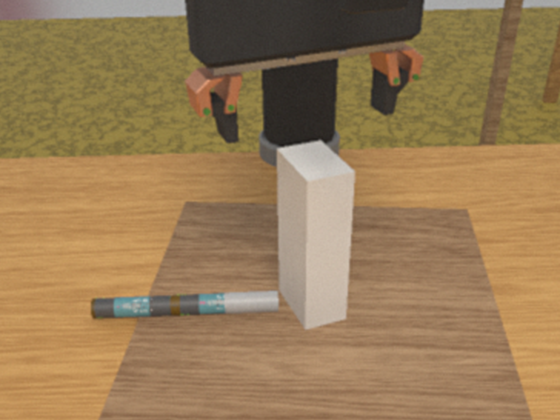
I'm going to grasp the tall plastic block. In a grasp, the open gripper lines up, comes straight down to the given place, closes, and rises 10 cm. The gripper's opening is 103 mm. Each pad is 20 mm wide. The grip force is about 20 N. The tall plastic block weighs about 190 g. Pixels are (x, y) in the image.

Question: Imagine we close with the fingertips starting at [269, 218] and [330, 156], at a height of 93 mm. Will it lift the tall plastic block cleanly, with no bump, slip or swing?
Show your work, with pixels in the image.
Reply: Way in: clear.
The fingers overlap it by 29 mm from their tips.
They meet a corner or a slope.
That's too steep for friction to hold.
Answer: No.
